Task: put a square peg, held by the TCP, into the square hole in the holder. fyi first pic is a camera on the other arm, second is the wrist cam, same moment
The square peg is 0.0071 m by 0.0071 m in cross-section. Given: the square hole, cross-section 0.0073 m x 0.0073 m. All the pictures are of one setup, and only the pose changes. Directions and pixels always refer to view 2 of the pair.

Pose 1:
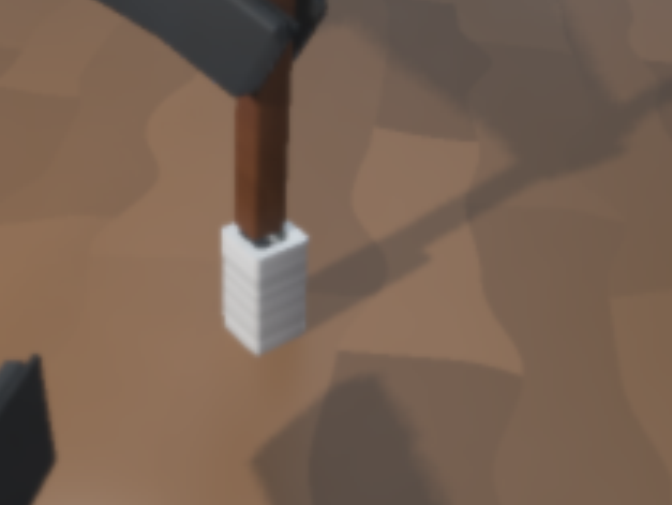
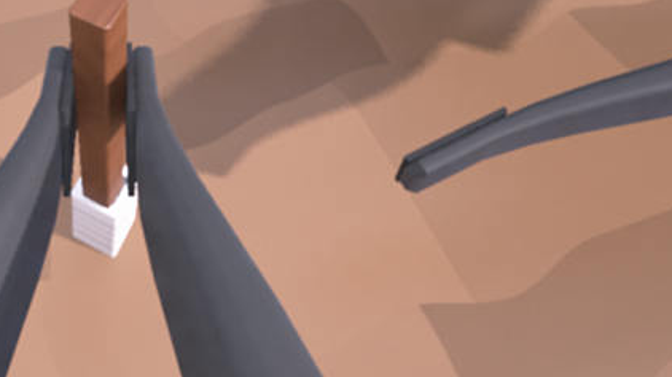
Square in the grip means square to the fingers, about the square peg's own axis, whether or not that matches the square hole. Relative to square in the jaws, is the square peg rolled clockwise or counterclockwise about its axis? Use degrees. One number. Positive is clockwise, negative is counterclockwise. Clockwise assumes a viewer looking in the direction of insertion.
29
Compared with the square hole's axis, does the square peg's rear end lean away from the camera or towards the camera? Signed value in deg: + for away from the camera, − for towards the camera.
0
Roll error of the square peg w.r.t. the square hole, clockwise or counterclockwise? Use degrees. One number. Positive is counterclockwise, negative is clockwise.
-2

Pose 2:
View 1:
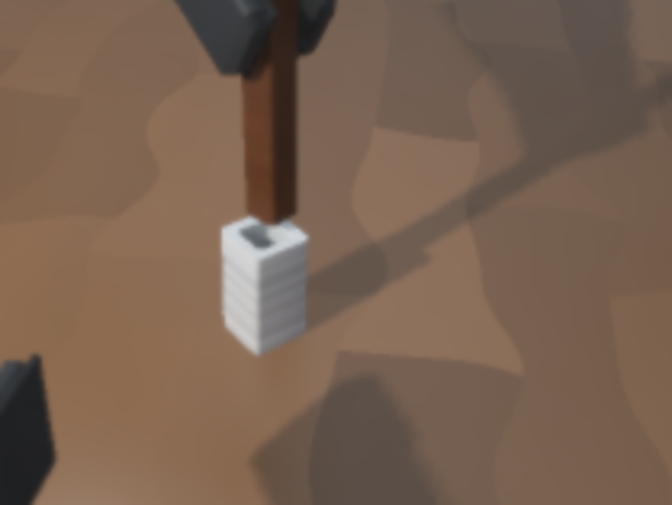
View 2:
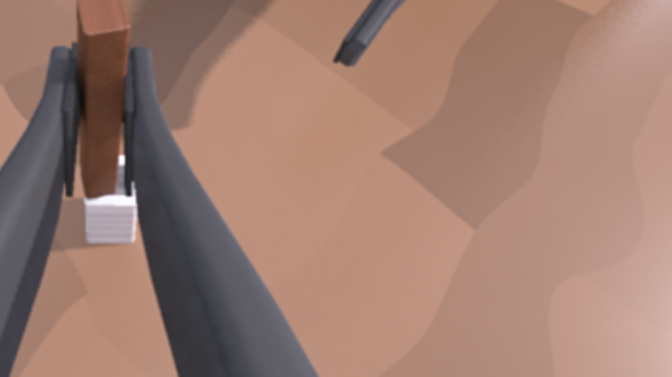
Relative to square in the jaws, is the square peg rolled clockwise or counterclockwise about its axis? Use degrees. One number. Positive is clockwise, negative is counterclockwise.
-13
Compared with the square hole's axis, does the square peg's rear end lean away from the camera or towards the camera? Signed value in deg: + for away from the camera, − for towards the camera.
-2
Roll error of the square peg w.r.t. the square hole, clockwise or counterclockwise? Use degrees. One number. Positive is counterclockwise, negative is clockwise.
13

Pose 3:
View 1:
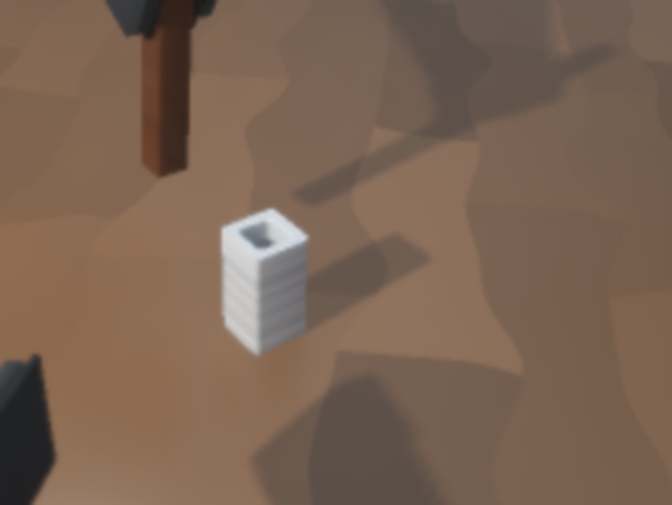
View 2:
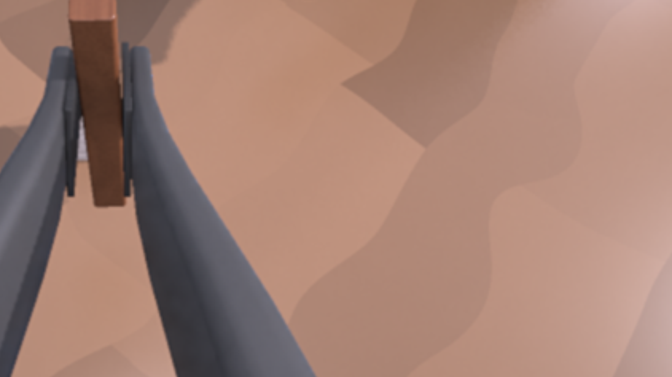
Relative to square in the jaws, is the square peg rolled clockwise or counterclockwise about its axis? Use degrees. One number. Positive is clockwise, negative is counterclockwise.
0
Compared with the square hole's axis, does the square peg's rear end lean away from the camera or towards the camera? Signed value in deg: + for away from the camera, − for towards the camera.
1
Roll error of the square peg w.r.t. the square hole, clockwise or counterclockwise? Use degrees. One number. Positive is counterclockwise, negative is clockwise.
0

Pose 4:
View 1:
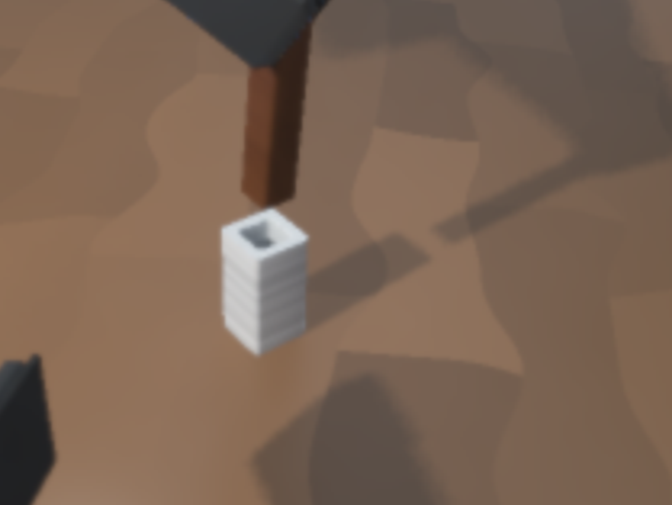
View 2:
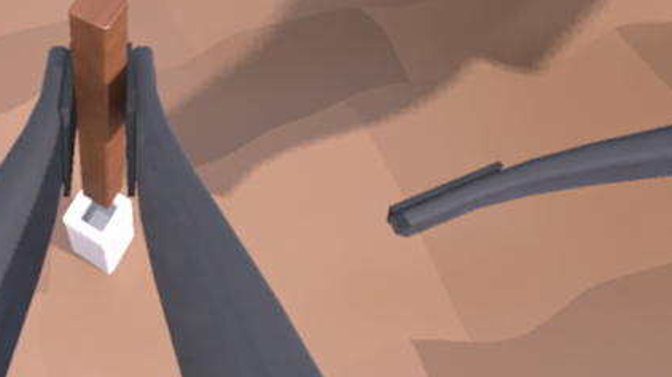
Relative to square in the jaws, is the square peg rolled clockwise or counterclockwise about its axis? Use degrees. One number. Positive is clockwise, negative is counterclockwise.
30
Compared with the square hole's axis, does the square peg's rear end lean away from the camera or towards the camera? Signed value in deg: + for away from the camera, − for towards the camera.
4
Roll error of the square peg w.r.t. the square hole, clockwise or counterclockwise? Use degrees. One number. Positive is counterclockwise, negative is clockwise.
2

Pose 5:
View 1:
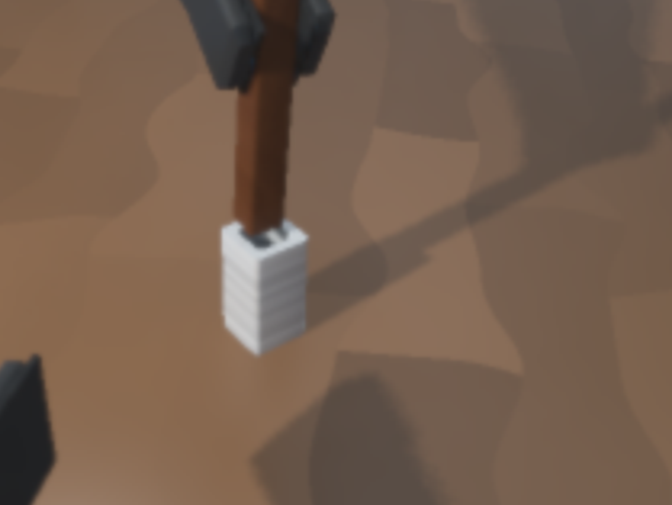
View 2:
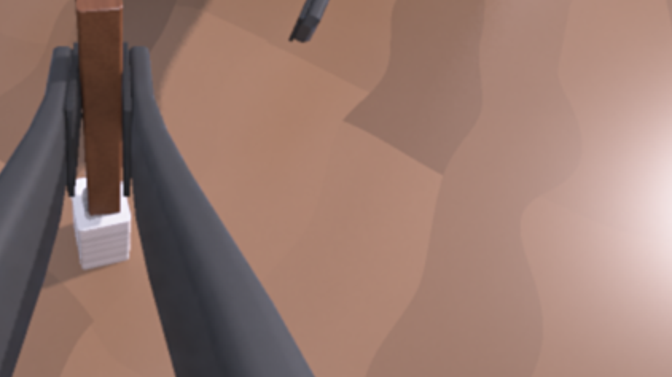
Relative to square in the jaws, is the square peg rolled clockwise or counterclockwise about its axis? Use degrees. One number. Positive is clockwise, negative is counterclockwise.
-5
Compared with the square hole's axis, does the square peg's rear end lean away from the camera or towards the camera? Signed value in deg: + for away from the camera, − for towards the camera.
4
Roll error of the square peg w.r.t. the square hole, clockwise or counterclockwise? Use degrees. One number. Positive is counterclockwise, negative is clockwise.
-7

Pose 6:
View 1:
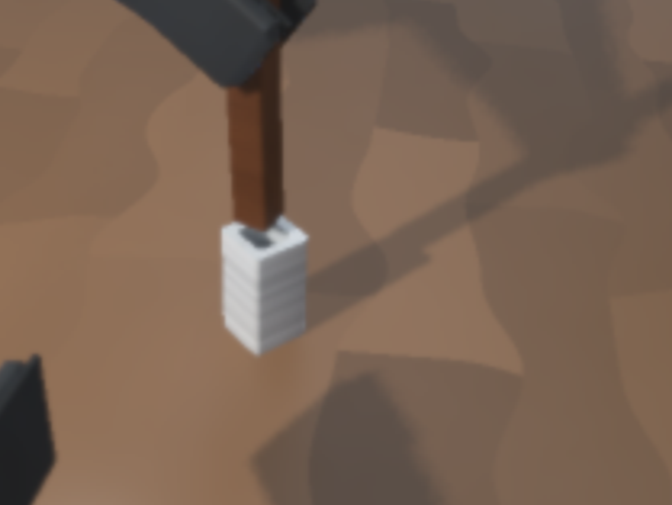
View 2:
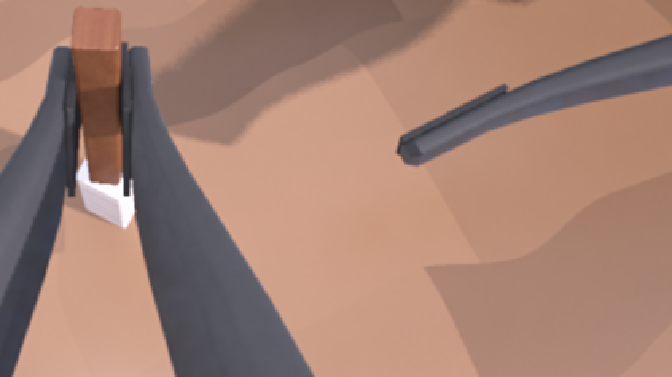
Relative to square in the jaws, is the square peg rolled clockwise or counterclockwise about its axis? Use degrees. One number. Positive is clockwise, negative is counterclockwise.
3
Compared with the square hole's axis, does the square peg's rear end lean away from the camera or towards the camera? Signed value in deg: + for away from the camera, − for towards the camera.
-2
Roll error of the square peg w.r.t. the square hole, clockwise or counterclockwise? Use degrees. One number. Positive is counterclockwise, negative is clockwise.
24
